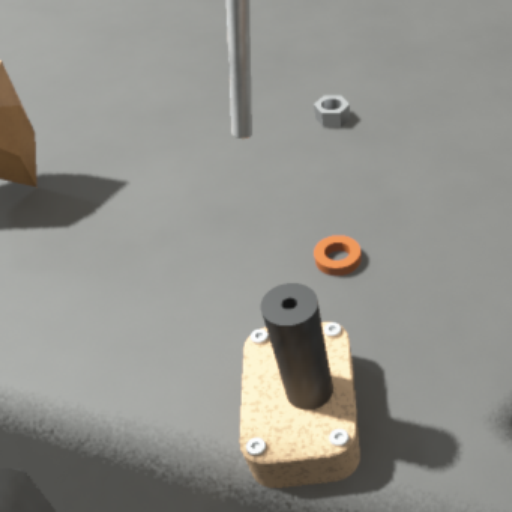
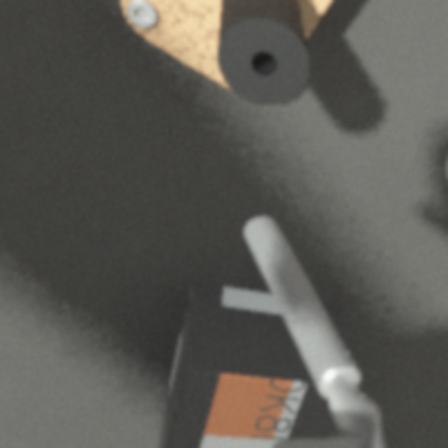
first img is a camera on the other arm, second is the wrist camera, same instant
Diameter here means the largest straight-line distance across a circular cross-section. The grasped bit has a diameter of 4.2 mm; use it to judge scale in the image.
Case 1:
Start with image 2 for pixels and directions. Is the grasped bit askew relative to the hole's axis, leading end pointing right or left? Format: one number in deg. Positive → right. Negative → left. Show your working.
Leading end at [260, 229]
30 mm back along its center line: [342, 386]
If it were straight, that would be at [266, 410]
The difference has a component of 76.7 px right
At about 10.78 px/mm, that's 76.7 / 10.78 = 7.1 mm
Its rear end leans asin(7.1 / 30) = 14° that way, so its leading end points left
Answer: -14
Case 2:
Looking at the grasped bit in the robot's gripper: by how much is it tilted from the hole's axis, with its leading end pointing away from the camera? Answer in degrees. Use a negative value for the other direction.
3
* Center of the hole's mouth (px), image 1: [289, 303]
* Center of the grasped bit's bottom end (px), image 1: [242, 135]
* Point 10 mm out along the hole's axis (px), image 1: [283, 278]
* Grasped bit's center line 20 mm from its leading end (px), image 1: [238, 32]
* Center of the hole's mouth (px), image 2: [264, 63]
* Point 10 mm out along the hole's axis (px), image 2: [265, 87]
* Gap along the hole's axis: 53.0 mm
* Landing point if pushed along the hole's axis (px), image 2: [255, 59]
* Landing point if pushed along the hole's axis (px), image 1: [283, 304]
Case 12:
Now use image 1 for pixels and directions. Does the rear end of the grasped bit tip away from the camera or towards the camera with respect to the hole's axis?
Away
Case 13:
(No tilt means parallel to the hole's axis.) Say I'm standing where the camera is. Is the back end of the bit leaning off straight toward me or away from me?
Away
